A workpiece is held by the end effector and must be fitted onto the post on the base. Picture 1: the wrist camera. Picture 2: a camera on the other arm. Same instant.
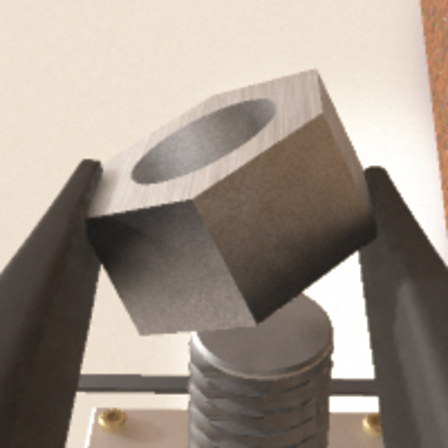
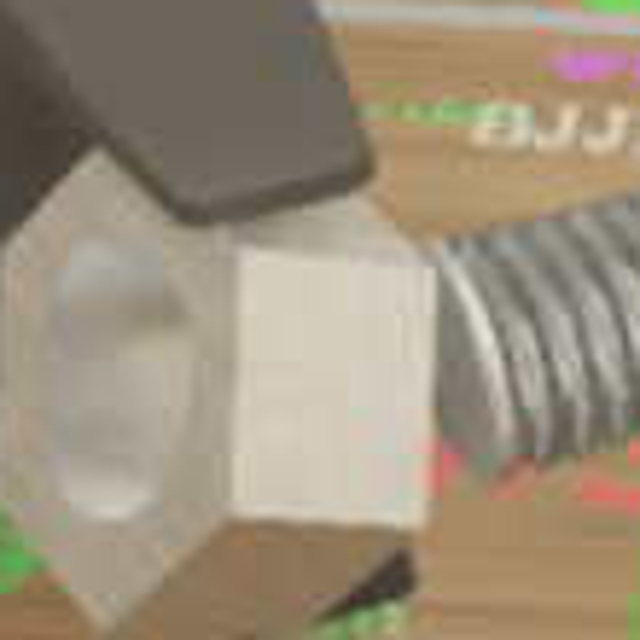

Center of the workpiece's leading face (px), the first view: [260, 252]
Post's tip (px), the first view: [262, 323]
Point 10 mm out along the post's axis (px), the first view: [264, 270]
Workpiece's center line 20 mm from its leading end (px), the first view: [204, 142]
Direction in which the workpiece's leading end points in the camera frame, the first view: [0.42, 0.89, 0.19]
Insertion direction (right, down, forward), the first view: [-0.04, 0.94, 0.34]
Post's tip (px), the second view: [449, 368]
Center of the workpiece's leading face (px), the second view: [306, 396]
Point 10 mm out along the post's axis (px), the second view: [347, 395]
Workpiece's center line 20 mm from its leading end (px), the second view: [115, 378]
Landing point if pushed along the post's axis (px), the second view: [446, 358]
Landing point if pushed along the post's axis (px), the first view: [257, 325]
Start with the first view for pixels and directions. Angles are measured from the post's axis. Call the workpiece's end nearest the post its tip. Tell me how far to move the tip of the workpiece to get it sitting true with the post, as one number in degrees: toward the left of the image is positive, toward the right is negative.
27.2°
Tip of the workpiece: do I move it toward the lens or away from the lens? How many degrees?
Away from the lens, 7.5°
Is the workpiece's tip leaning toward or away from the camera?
It's leaning toward the camera.
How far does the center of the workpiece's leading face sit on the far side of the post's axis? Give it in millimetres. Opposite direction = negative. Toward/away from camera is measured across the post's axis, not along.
-1
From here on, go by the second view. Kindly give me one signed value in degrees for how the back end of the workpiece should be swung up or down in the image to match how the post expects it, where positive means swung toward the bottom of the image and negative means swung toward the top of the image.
+16.5°
